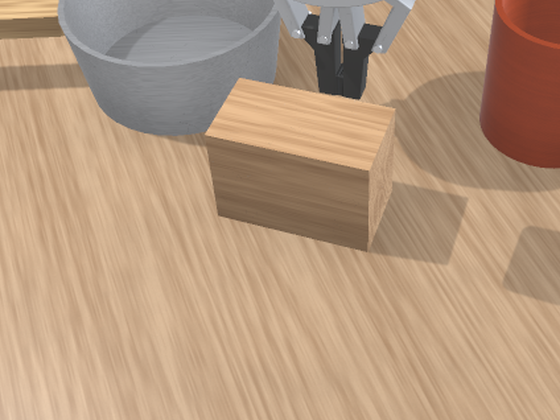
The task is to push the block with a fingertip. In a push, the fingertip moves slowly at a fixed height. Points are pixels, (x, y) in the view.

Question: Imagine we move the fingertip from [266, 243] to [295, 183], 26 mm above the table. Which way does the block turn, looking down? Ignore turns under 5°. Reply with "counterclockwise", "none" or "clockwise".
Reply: none
